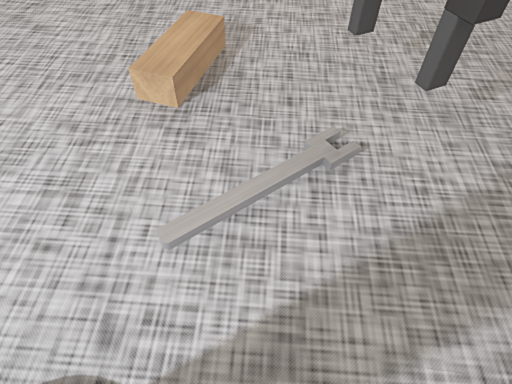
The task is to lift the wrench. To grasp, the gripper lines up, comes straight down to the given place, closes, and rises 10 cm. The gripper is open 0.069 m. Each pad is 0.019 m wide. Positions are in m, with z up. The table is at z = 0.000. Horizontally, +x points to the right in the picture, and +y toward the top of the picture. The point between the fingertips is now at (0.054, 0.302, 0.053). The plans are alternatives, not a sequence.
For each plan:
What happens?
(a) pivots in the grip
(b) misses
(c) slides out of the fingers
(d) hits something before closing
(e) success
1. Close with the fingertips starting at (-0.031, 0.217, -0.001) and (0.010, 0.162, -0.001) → d
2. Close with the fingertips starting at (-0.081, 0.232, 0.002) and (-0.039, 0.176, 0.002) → e
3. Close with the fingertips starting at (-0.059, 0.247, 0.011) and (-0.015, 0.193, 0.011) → b
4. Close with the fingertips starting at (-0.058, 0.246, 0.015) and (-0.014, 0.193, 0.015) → b
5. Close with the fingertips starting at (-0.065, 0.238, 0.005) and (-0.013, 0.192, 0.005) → e
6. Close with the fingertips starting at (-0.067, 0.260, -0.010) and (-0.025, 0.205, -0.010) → d
